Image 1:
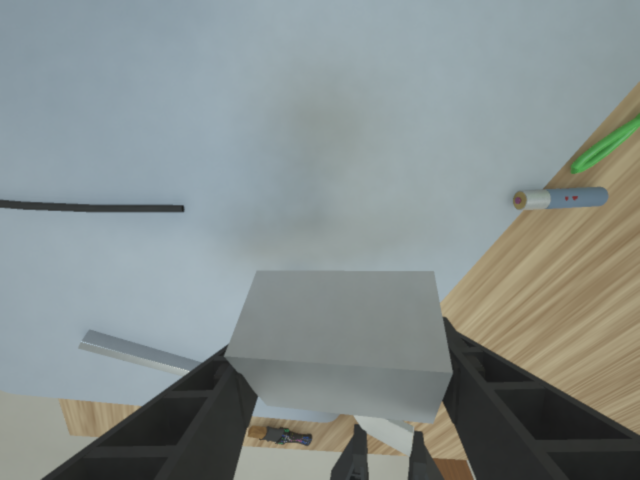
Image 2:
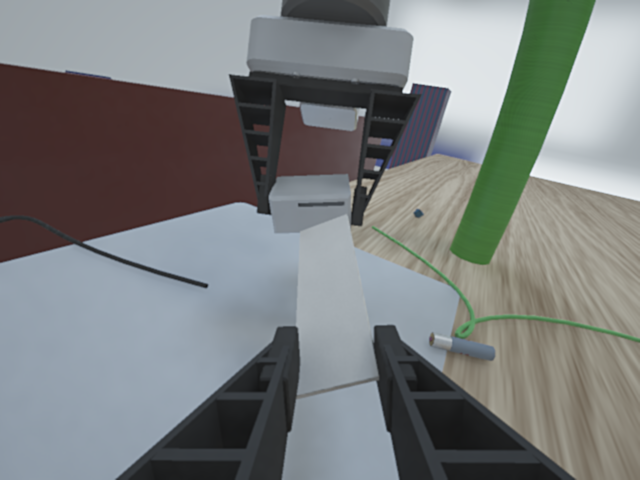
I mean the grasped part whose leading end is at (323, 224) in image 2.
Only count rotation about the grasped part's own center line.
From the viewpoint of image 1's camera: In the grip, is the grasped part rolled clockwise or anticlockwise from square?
clockwise
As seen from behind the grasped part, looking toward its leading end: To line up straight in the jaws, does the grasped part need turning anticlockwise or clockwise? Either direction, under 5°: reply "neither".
clockwise
